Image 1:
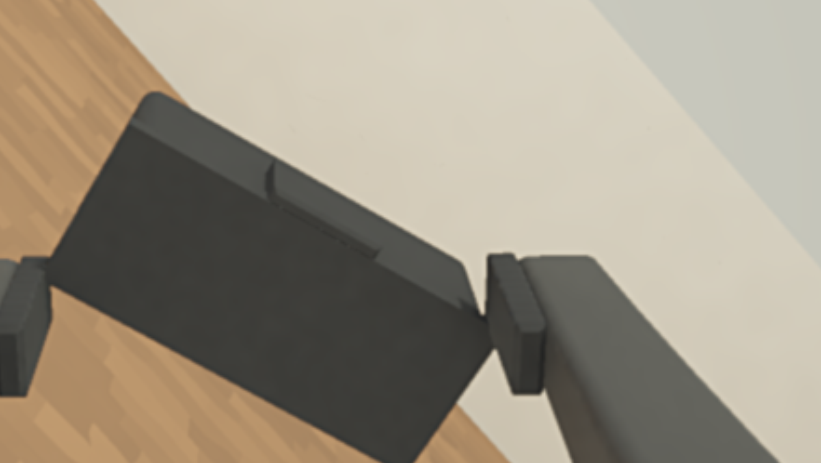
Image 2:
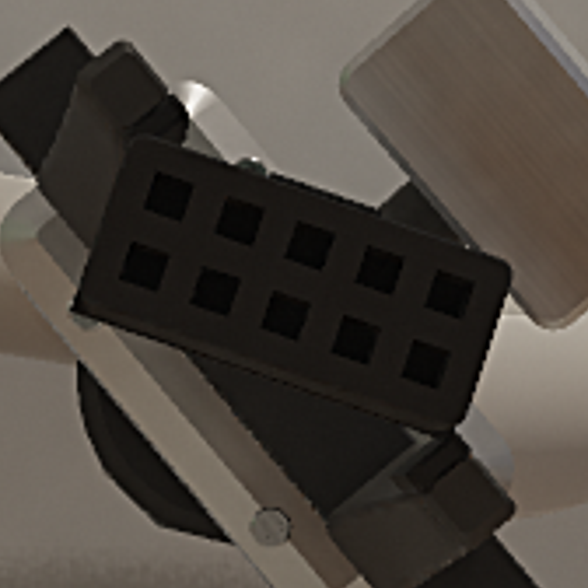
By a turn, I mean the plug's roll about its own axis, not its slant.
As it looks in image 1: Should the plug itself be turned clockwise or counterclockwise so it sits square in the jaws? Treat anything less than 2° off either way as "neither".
counterclockwise

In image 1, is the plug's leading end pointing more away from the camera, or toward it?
away

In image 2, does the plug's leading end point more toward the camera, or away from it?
toward
